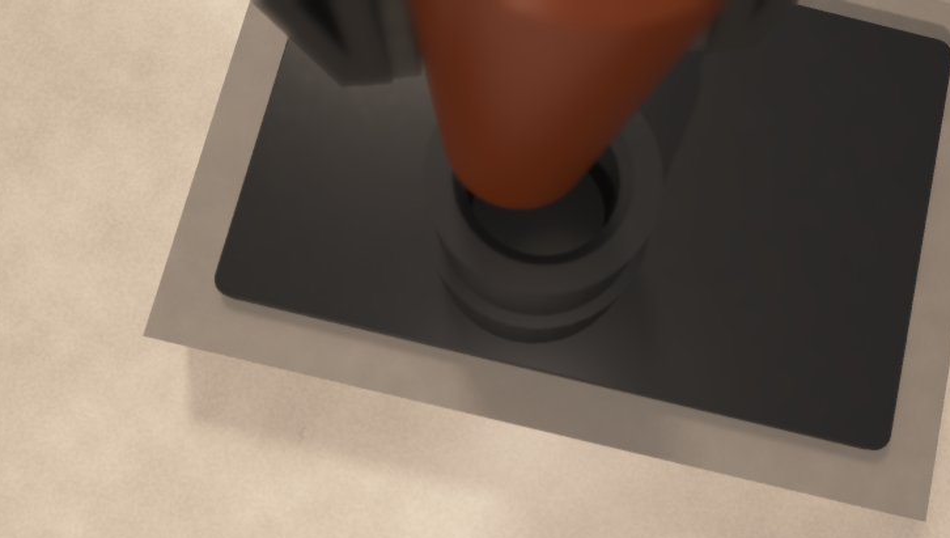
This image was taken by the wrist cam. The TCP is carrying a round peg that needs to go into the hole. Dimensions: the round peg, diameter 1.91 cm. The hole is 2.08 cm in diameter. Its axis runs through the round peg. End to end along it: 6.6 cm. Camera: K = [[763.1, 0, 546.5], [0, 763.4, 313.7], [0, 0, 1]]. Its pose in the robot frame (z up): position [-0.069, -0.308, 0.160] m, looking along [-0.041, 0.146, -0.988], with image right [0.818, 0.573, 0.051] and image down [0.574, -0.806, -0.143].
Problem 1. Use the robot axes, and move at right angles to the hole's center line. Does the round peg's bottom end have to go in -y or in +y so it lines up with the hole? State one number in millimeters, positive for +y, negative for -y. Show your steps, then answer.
Move right ≈ 3.7 mm, along [0.86, 0.51, 0.00]
Move away from the camera ≈ -3.3 mm, along [-0.51, 0.86, 0.00]
y: 3.7 × 0.51 + -3.3 × 0.86 = -1.0 mm
Answer: -1.0
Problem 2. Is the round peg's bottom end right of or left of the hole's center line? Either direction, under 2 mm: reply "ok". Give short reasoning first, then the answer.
Leading end at (518, 134), hole at (543, 175)
Gap along the axis ≈ 5.4 mm
Pushed straight in, it lands at (518, 149)
Its miss has a component of 28.0 px left
Scale that way ≈ 7.58 px/mm
Offset = 28.0 / 7.58 = 3.7 mm
Answer: Left
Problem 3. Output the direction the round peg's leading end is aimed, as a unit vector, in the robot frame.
[-0.12, 0.11, -0.99]
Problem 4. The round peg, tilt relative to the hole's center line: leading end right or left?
Left
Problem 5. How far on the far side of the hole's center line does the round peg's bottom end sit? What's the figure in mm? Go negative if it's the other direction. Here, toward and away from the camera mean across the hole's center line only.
3.3
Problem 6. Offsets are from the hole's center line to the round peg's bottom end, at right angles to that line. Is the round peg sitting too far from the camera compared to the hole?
Yes
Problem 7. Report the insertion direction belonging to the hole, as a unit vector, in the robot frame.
[0.00, 0.00, -1.00]
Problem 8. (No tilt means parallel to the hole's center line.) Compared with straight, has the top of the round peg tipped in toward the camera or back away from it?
It has tipped 9 degrees in toward the camera.
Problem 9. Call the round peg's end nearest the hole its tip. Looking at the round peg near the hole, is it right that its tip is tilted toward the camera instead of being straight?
No
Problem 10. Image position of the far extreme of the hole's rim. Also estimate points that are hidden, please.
(550, 101)
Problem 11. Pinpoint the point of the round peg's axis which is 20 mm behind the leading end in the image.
(528, 90)
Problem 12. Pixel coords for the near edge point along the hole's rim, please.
(537, 252)
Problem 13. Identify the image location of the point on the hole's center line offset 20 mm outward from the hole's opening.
(552, 114)
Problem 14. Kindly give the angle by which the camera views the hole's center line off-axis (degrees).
19°
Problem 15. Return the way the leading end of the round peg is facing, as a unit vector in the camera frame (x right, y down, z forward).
[-0.09, -0.02, 1.00]
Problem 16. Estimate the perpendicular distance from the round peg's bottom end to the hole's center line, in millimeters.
4.9 mm
